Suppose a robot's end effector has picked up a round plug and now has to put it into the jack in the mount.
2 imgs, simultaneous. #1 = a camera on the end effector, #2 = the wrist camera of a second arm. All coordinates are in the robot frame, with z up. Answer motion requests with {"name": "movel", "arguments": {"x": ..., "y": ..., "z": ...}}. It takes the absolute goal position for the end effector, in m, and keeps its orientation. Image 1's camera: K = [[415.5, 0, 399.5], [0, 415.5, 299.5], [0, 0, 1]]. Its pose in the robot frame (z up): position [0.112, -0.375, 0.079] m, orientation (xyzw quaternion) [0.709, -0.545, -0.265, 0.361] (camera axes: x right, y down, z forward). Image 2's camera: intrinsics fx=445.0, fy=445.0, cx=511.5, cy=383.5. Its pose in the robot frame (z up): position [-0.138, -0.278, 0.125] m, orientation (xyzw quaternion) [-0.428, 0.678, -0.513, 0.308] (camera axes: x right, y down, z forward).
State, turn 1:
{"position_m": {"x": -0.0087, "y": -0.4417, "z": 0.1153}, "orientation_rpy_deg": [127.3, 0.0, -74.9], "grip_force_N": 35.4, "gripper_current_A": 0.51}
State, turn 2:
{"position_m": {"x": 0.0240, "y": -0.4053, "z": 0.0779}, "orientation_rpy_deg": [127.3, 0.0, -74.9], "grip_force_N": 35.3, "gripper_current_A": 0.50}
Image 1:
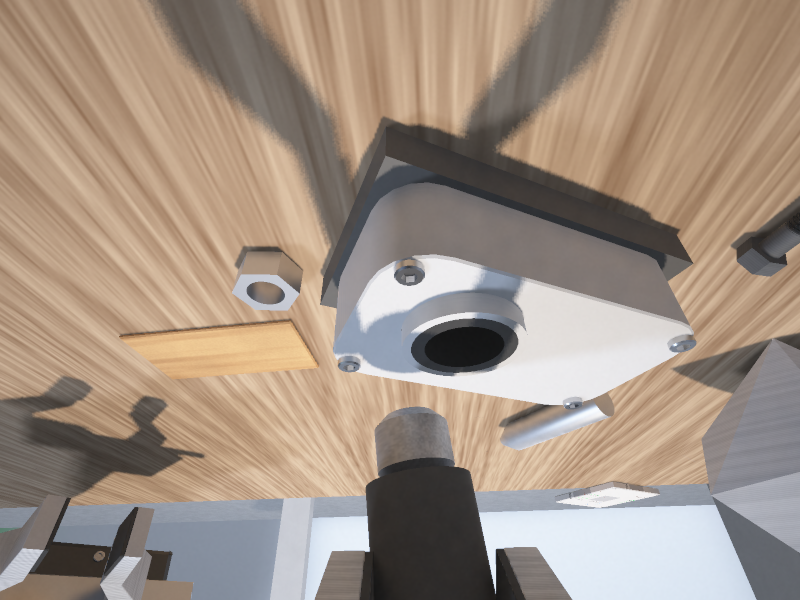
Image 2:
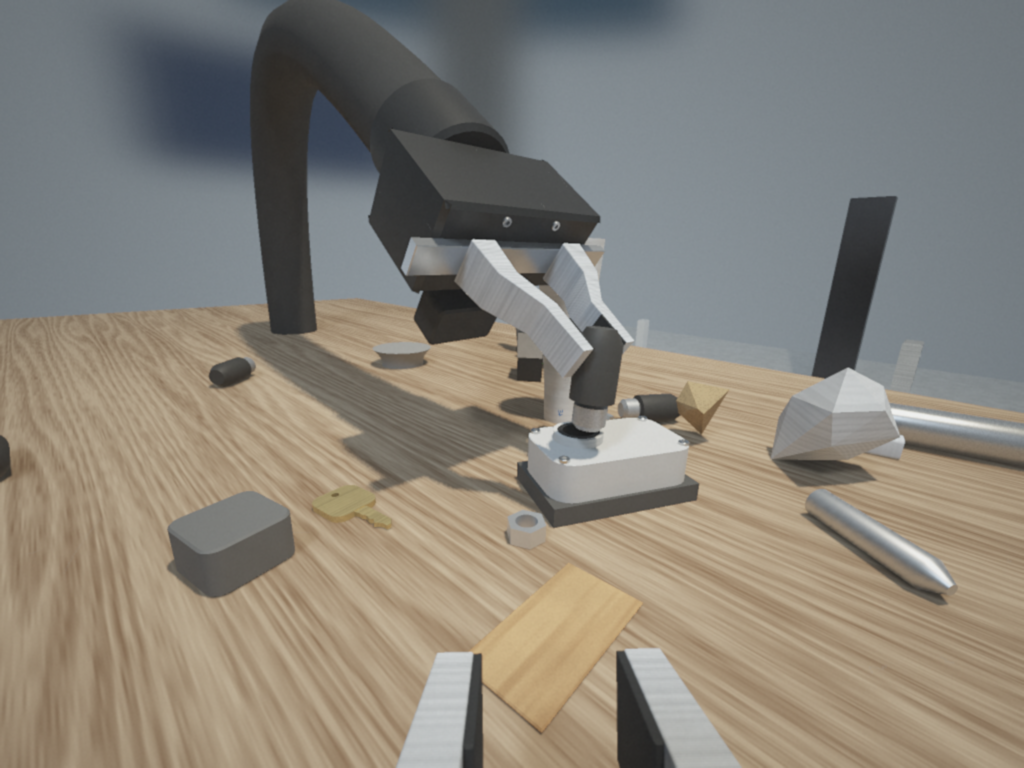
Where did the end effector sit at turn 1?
{"x": -0.0087, "y": -0.4417, "z": 0.1153}

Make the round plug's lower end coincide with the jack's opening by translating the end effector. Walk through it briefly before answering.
Now at {"x": 0.0240, "y": -0.4053, "z": 0.0779}
Move by {"x": 0.0174, "y": -0.0072, "z": -0.0091}
x: 0.0240 + 0.0174 = 0.0414
y: -0.4053 - 0.0072 = -0.4125
z: 0.0779 - 0.0091 = 0.0688
Final answer: {"name": "movel", "arguments": {"x": 0.0414, "y": -0.4125, "z": 0.0688}}

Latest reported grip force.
35.3 N
